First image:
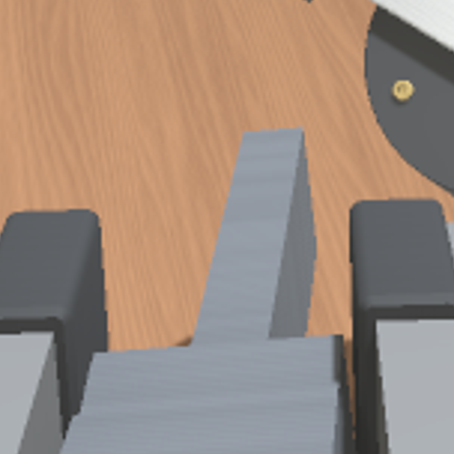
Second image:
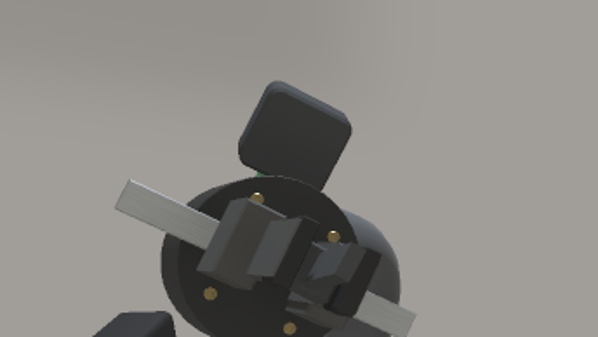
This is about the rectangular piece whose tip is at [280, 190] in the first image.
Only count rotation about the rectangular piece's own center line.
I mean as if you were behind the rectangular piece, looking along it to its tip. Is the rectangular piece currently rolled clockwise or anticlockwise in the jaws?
Anticlockwise
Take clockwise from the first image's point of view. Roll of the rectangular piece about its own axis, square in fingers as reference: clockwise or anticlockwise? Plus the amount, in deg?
Anticlockwise, 4°
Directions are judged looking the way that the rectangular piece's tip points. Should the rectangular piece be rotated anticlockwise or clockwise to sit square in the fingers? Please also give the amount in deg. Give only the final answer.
Clockwise, 4°
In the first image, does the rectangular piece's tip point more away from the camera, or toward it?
Away
